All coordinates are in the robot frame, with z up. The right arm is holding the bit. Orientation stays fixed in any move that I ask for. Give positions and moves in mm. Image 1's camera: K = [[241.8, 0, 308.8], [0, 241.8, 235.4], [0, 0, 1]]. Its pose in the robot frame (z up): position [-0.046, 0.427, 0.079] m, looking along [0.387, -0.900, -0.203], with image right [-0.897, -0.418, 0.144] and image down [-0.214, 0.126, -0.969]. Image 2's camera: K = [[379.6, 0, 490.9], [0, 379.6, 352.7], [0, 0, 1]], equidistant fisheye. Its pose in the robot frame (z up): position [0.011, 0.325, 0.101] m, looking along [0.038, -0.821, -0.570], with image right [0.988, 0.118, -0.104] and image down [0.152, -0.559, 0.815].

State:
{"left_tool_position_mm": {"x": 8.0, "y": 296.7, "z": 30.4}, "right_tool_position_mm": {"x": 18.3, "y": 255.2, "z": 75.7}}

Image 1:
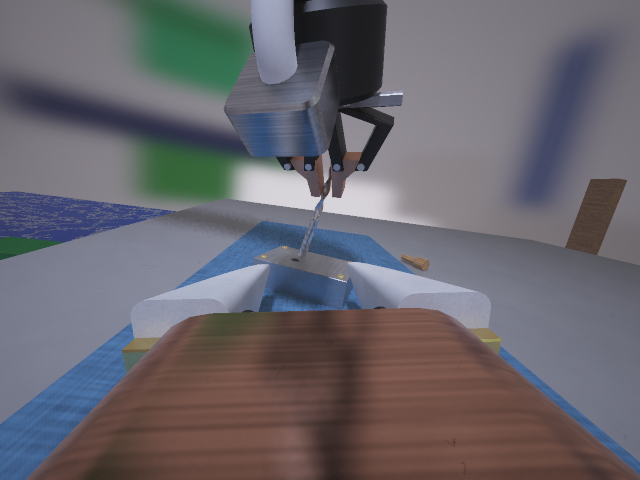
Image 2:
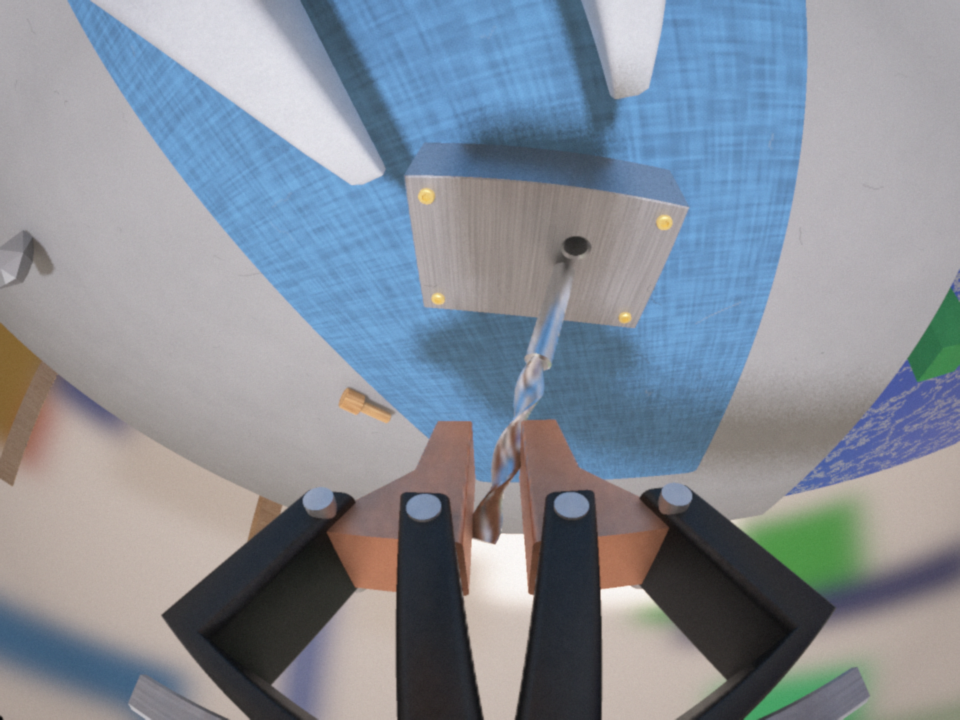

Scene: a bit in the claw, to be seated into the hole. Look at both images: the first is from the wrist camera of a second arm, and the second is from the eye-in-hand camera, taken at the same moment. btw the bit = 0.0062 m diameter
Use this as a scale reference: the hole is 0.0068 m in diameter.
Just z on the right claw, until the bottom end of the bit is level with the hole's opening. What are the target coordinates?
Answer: {"x": 18.3, "y": 255.2, "z": 74.0}

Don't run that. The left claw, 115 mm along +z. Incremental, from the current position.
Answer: {"x": 0.0, "y": 0.0, "z": 115.0}
